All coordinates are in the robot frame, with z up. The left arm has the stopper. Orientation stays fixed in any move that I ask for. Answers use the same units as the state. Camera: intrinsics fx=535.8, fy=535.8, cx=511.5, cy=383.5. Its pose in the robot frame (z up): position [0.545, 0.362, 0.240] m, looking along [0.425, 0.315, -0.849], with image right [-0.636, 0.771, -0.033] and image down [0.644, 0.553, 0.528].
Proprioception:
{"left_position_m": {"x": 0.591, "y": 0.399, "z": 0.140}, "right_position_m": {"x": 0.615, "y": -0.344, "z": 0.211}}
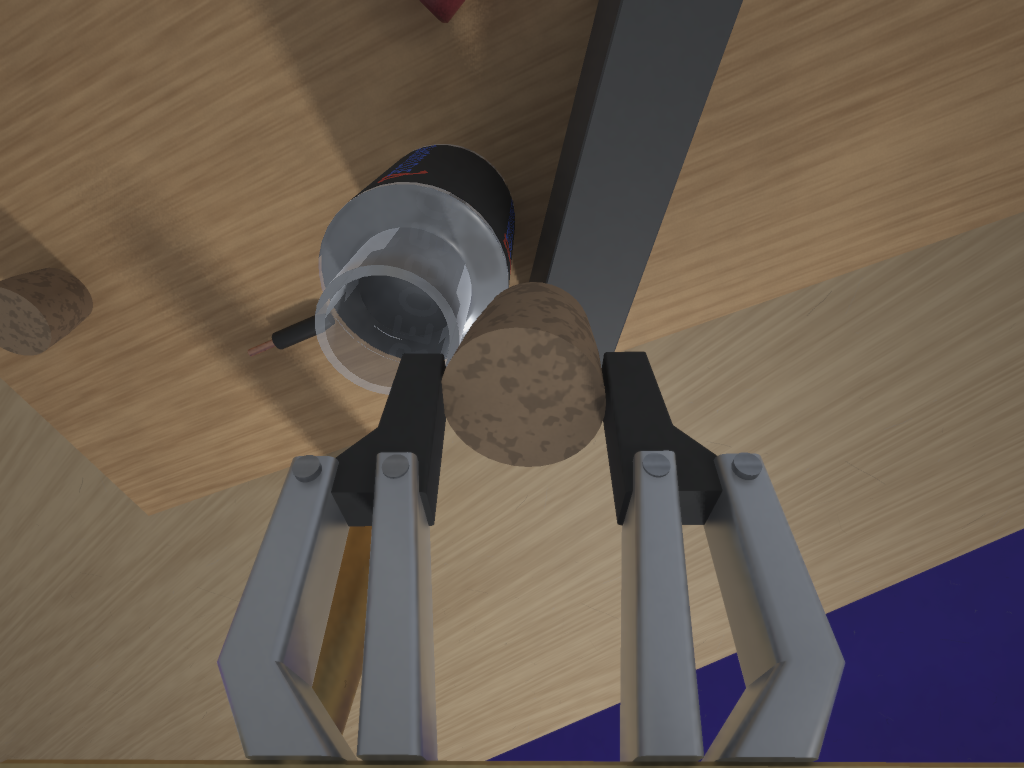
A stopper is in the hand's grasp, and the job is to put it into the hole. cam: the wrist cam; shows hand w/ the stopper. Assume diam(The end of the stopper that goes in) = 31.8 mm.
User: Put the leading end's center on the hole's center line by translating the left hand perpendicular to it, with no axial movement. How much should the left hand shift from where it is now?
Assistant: {"x": 0.026, "y": -0.028, "z": 0.000}
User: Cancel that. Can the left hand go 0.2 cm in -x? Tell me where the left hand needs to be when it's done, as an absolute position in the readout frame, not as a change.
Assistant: {"x": 0.589, "y": 0.399, "z": 0.140}
